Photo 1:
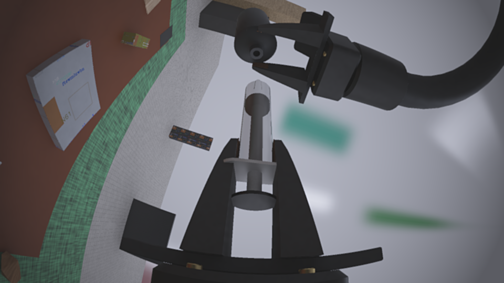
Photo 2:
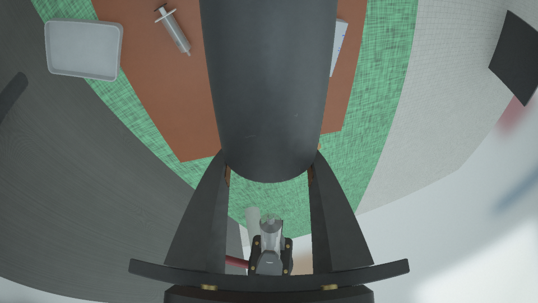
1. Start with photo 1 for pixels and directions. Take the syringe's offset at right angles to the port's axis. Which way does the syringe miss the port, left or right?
left
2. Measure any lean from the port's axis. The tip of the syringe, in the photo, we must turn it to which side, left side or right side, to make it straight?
left
